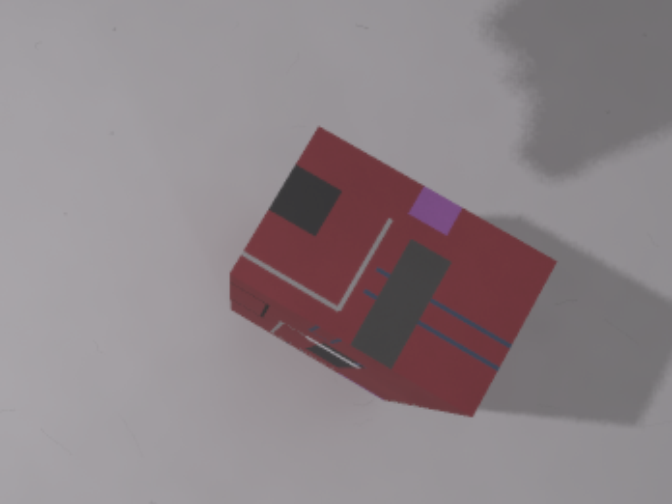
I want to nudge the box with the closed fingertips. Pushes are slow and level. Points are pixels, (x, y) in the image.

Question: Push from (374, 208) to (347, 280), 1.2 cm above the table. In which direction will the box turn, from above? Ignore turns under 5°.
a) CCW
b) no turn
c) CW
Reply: b
